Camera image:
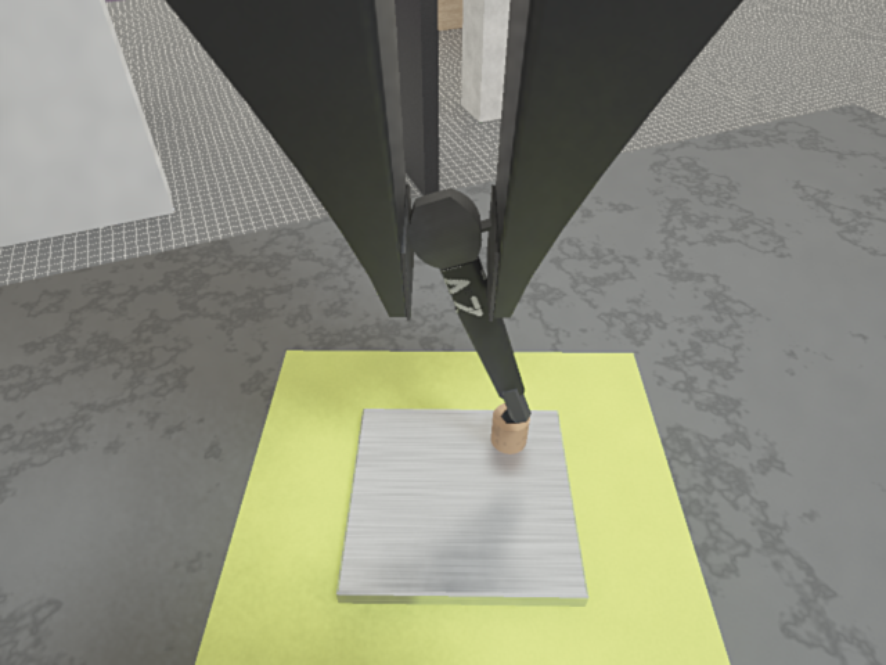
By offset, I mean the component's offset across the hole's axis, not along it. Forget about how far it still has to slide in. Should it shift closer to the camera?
No
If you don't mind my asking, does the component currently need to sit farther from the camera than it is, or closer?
farther
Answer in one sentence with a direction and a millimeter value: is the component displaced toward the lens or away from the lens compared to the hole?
It is displaced 8.0 mm toward the lens.
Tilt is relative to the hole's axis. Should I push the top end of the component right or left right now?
Right
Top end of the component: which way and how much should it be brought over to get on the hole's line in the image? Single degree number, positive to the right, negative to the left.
19°
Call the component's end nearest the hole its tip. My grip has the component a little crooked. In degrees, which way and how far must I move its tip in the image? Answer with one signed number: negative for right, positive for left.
19°
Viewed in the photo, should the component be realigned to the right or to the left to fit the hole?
Left
